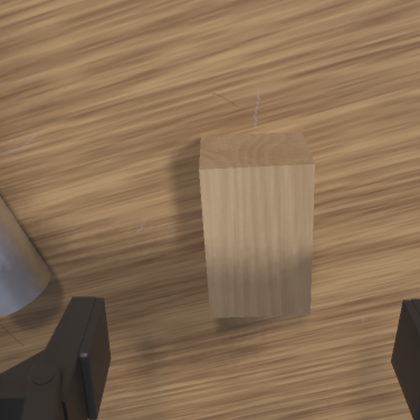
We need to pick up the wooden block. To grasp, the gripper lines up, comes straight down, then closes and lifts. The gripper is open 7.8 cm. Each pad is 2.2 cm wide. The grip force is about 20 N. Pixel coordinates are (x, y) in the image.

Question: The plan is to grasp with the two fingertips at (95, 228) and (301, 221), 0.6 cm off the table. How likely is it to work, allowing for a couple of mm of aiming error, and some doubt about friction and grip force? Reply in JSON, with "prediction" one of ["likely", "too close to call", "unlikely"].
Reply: {"prediction": "too close to call"}
